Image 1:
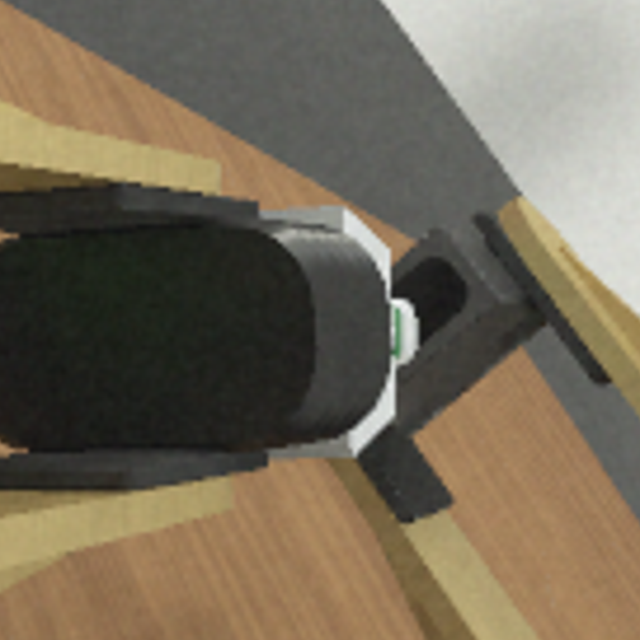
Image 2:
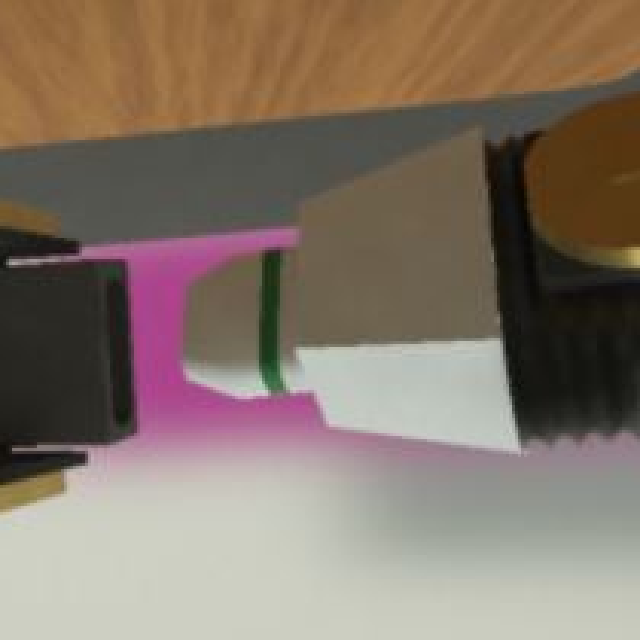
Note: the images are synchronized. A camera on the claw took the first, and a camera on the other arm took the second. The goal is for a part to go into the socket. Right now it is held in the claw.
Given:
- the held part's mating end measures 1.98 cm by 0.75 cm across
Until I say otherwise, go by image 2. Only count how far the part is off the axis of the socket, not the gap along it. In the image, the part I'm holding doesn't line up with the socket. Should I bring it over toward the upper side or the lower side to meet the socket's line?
lower
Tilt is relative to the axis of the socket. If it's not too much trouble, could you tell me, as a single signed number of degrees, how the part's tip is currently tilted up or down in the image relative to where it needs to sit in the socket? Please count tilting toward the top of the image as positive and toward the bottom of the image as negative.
-4.6°
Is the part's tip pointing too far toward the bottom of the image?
Yes
